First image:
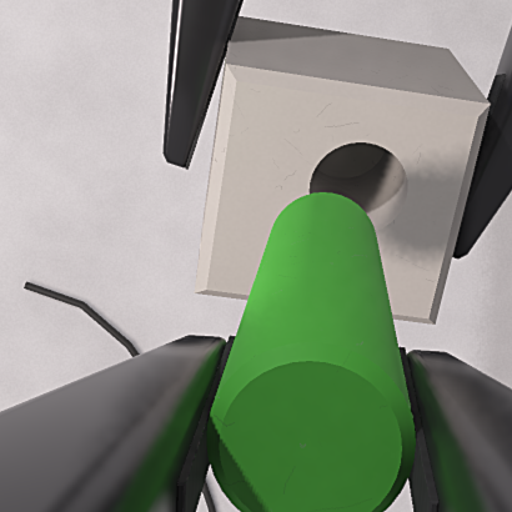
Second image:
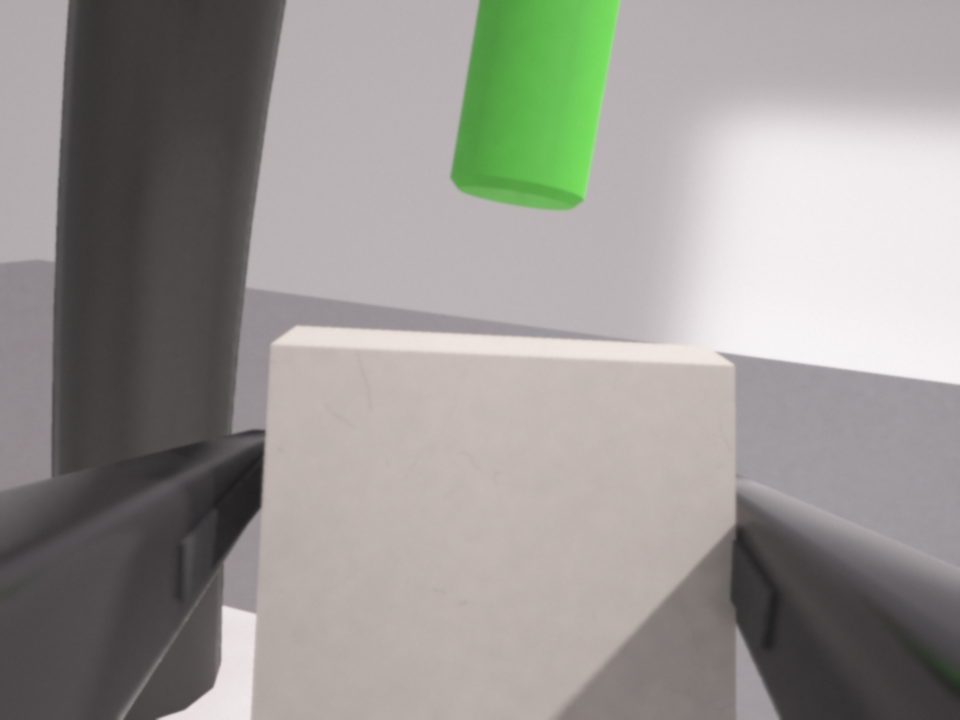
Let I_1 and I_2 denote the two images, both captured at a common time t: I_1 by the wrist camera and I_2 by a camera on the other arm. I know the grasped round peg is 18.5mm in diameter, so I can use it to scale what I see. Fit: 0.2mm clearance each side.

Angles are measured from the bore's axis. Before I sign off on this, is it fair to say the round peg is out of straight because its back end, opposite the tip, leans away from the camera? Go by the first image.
No
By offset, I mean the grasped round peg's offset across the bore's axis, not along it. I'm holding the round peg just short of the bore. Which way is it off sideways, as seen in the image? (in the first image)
Left.
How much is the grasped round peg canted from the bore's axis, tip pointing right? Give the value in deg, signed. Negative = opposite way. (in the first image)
2
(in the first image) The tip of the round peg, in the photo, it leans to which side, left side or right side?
right
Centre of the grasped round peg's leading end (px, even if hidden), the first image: (323, 244)
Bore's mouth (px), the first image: (358, 189)
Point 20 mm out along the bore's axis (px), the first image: (369, 230)
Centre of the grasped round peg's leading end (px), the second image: (515, 198)
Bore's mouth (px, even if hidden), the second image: (457, 351)
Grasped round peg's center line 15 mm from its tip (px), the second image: (534, 87)
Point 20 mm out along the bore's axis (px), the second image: (462, 200)
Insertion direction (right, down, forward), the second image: [-0.03, 0.99, -0.10]
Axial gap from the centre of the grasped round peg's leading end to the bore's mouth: 21.7 mm
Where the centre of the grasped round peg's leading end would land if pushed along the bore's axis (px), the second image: (511, 356)
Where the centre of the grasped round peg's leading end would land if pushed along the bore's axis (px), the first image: (316, 198)
